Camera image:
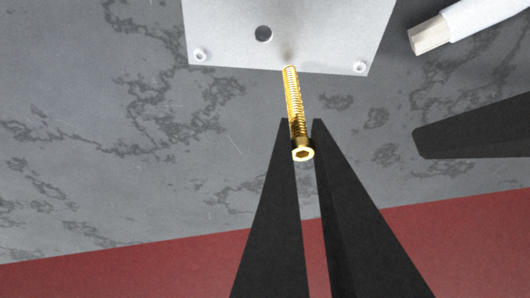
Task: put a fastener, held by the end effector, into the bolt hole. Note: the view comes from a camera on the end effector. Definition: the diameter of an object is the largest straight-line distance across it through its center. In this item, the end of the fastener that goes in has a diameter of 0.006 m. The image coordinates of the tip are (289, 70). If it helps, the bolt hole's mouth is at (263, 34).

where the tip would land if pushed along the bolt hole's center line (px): (288, 63)
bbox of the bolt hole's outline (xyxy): [254, 25, 272, 42]
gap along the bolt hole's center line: 5.2 mm
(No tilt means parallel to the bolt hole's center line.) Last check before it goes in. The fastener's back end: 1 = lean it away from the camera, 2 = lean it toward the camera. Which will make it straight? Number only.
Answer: 2
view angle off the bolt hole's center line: 26 degrees
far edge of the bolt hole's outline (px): (264, 42)
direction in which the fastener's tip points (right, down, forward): [-0.05, -0.81, 0.59]
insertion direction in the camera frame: [0.00, -0.72, 0.69]
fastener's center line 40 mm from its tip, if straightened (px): (296, 136)
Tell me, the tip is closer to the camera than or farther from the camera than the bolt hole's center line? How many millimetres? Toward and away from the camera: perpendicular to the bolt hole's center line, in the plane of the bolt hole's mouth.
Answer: farther, 14.1 mm
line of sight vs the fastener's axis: 40 degrees
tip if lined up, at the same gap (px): (263, 40)
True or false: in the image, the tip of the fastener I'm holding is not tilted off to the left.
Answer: False
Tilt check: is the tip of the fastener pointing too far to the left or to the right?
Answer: left
